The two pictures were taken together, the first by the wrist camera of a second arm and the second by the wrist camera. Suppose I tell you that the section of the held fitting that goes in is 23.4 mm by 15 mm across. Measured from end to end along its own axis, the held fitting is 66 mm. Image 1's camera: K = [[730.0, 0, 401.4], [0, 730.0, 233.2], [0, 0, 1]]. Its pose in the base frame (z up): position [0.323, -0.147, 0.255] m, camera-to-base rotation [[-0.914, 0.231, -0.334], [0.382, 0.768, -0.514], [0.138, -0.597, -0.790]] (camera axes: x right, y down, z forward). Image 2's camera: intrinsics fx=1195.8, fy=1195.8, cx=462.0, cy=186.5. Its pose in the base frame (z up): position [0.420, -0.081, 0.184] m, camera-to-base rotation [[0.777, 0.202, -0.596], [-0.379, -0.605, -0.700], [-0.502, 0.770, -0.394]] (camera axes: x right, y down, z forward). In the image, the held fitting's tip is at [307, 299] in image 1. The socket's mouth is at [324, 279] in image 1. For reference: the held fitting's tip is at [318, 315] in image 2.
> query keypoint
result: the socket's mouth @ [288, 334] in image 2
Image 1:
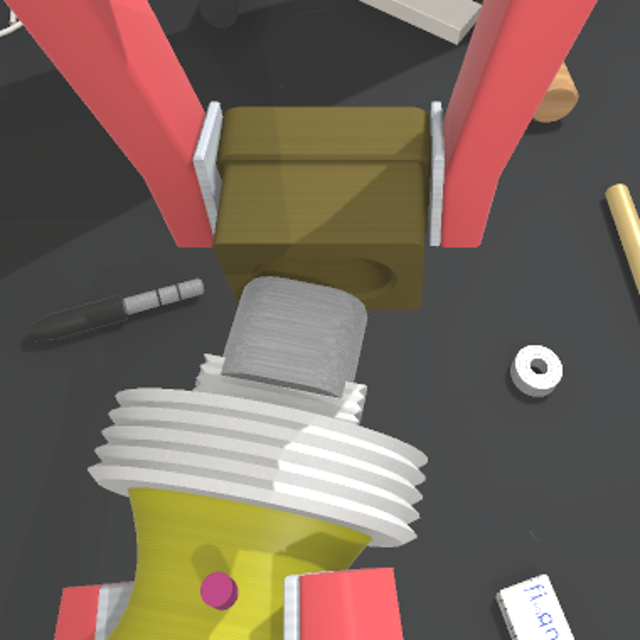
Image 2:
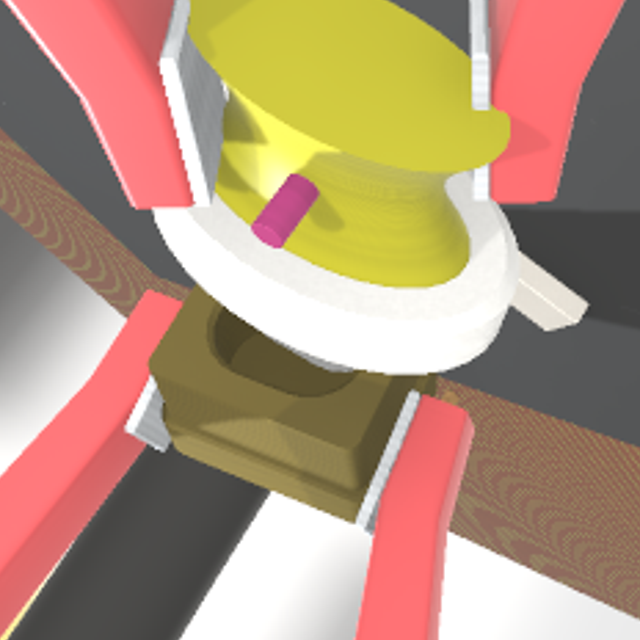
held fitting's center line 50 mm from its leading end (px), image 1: [229, 594]
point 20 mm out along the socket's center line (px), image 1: [318, 386]
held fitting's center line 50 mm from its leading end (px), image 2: [336, 143]
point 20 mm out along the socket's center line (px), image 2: [271, 267]
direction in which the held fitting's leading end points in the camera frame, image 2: [-0.14, 0.50, 0.85]
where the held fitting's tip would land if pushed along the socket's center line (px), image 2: [319, 322]
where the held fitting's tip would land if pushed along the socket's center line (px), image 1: [307, 288]
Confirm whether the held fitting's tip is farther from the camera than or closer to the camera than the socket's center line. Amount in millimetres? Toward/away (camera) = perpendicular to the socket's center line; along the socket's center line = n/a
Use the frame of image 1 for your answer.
farther, 4.3 mm
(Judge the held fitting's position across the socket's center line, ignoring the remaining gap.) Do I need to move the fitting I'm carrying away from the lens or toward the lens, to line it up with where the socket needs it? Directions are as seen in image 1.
I need to move it toward the lens.
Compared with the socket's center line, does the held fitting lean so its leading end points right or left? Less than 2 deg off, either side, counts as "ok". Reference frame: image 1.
right
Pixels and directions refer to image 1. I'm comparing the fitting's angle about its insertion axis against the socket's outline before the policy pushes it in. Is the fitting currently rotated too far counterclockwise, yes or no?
No.
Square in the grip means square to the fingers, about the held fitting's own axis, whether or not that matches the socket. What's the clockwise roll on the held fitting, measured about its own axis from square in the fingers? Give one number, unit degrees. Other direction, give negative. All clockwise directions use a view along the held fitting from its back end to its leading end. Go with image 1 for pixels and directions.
29.1
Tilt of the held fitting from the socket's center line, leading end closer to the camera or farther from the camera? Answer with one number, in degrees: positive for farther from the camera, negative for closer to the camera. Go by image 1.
0.1
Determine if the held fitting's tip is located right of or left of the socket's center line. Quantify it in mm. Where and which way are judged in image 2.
right, 5.1 mm
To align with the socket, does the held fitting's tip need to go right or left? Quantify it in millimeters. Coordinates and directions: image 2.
left, 5.1 mm
